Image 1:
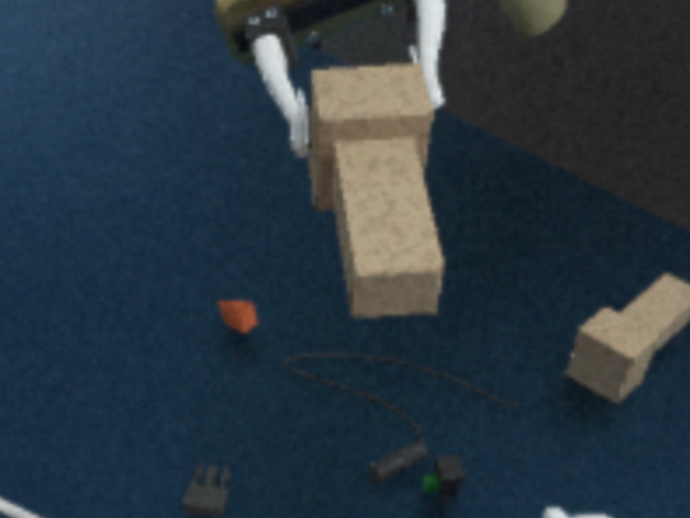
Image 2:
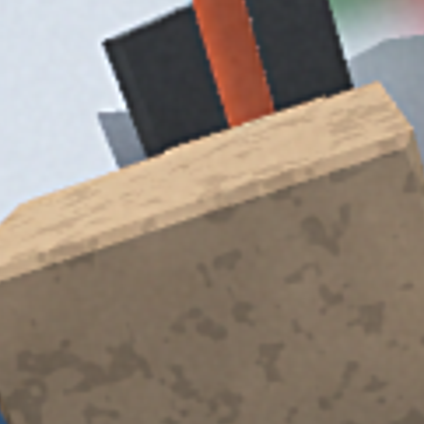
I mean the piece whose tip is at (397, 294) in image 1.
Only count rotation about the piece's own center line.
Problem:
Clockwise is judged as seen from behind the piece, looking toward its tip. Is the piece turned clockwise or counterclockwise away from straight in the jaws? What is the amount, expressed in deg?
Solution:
Counterclockwise, 19.1°
